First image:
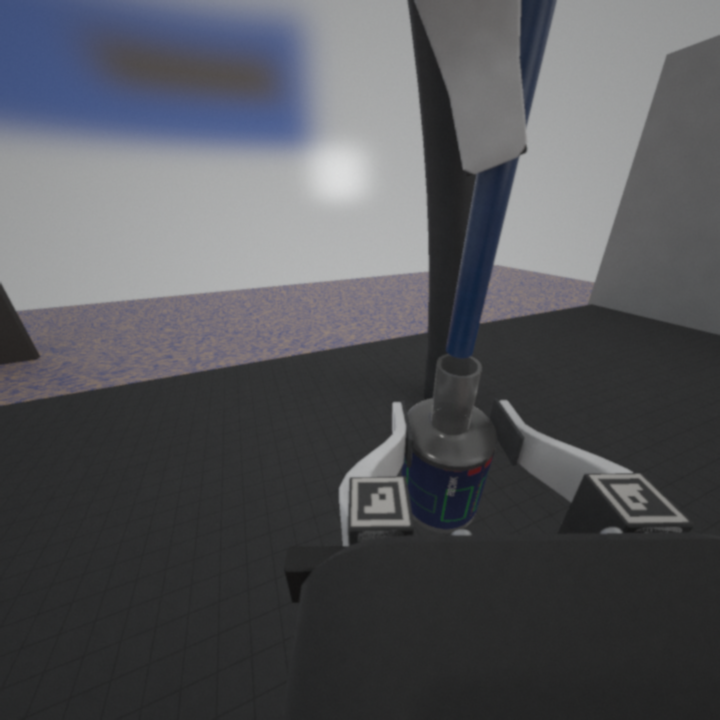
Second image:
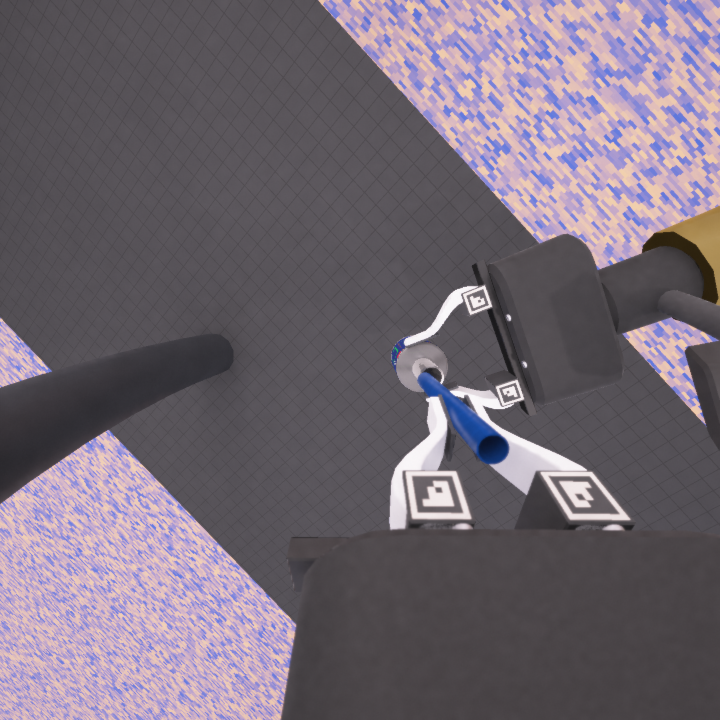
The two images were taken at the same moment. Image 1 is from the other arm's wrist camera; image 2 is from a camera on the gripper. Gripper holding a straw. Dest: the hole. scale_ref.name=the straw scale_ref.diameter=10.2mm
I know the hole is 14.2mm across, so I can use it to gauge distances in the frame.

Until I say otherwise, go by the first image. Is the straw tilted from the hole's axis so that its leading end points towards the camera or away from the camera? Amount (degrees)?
0°

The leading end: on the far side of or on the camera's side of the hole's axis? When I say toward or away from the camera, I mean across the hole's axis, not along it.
Far side

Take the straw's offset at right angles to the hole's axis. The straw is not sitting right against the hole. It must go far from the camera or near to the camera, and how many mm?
Near to the camera, by 5.1 mm.
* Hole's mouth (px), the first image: (458, 364)
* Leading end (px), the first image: (459, 350)
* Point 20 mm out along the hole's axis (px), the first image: (466, 318)
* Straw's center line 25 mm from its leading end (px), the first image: (471, 291)
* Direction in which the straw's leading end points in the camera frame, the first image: [0.02, 0.81, 0.58]
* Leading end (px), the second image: (424, 379)
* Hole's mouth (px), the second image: (431, 377)
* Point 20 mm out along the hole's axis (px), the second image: (438, 384)
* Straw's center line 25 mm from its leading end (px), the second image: (433, 388)
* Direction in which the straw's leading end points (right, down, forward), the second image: [0.02, -0.13, 0.99]
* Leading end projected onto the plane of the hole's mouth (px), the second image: (423, 378)
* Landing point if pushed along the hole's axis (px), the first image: (458, 357)

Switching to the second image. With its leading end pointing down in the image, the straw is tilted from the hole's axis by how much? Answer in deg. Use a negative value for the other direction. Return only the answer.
2

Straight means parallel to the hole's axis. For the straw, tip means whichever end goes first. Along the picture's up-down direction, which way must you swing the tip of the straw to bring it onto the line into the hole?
Upward
